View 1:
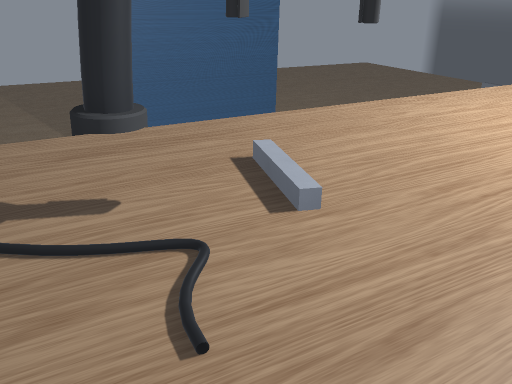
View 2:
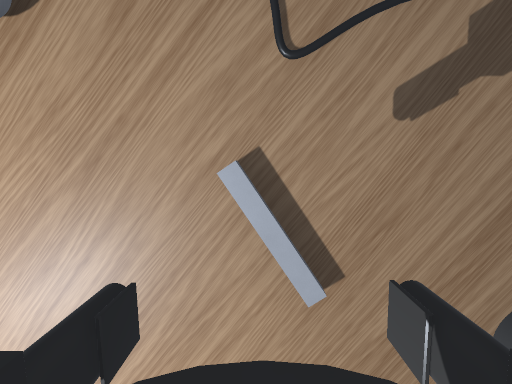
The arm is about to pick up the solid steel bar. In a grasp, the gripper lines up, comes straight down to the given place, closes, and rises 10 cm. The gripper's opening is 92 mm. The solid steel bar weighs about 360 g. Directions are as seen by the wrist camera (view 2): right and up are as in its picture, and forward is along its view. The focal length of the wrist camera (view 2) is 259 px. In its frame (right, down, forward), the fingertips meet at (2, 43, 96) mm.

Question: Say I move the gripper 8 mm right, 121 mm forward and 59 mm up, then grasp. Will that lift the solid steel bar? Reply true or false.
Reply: true

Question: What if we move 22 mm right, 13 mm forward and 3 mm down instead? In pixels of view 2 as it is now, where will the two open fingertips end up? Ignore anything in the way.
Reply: (204, 304) and (424, 303)

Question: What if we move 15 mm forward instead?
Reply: (154, 294) and (369, 292)
